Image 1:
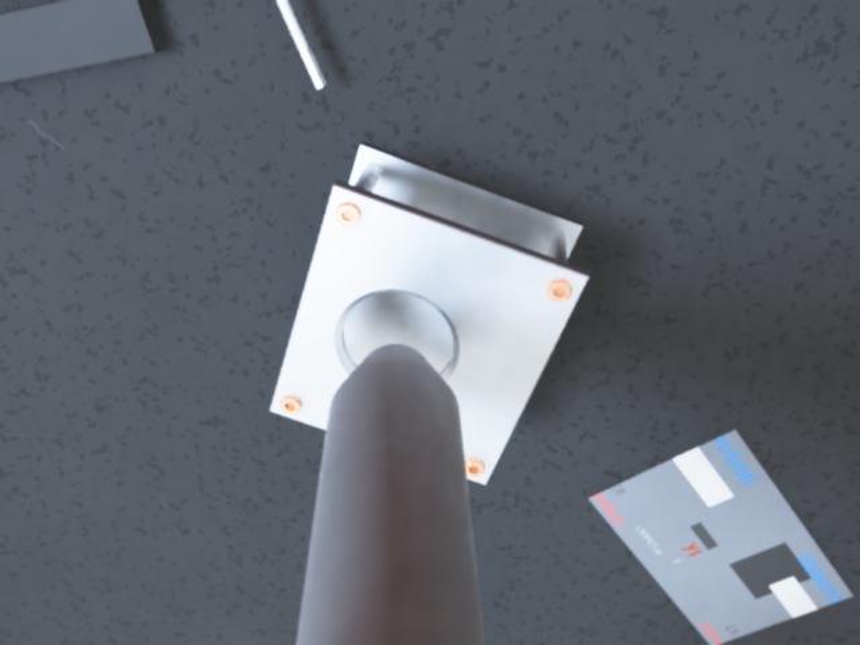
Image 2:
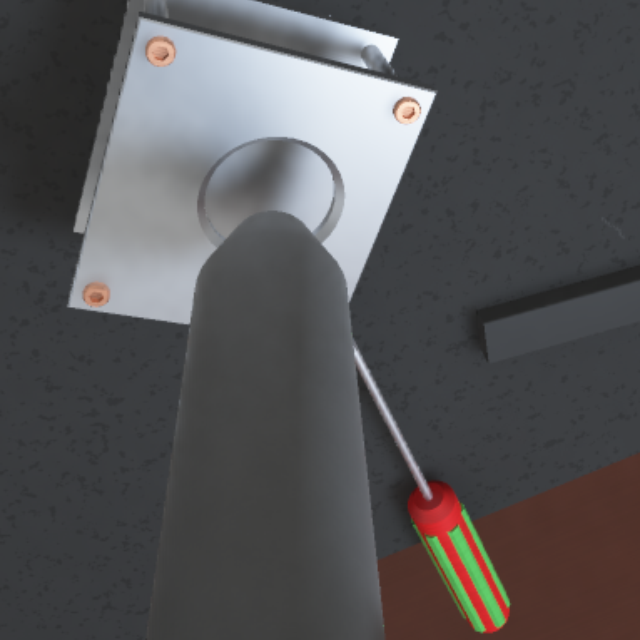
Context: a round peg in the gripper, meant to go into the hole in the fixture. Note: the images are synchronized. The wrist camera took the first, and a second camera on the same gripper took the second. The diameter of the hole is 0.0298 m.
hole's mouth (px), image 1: (396, 345)
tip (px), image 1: (395, 373)
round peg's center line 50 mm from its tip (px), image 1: (393, 520)
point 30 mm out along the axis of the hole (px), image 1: (375, 413)
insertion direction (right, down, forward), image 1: [0.12, -0.48, 0.87]
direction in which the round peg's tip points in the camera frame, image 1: [-0.03, -0.49, 0.87]
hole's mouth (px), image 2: (272, 203)
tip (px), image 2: (272, 245)
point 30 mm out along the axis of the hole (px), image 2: (293, 281)
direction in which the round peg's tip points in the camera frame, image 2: [-0.03, -0.49, 0.87]
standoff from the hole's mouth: 15.0 mm
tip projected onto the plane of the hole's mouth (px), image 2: (262, 208)
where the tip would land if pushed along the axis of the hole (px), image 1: (404, 342)
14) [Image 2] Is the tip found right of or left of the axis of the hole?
left
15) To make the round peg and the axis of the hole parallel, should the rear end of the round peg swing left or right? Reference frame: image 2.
right
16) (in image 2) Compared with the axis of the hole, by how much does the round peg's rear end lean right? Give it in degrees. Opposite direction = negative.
-8
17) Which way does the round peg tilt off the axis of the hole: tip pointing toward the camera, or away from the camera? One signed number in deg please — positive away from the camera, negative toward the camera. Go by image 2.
2
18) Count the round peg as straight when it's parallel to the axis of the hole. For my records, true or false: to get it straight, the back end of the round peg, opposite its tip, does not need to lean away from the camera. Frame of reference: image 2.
False
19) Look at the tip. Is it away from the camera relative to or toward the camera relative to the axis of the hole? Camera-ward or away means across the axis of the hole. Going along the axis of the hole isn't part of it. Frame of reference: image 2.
away
